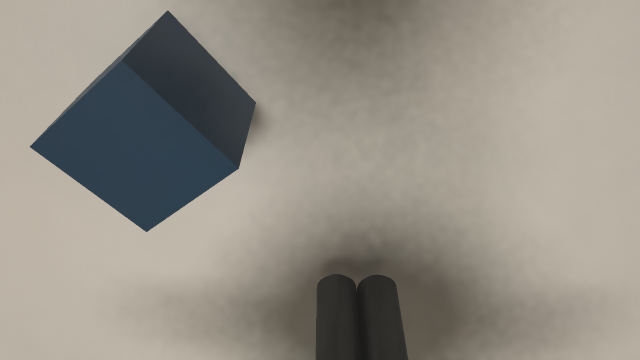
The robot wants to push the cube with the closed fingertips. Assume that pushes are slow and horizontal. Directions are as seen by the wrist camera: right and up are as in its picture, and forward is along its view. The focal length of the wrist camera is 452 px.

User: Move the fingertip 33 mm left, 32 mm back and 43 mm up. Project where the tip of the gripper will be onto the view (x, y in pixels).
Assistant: [196, 103]

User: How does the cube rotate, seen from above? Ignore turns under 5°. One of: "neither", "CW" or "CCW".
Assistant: CCW

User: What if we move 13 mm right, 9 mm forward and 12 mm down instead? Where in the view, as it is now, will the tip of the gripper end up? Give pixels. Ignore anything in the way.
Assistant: [398, 324]

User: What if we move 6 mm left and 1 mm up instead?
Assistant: [332, 284]

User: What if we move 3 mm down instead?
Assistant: [355, 301]
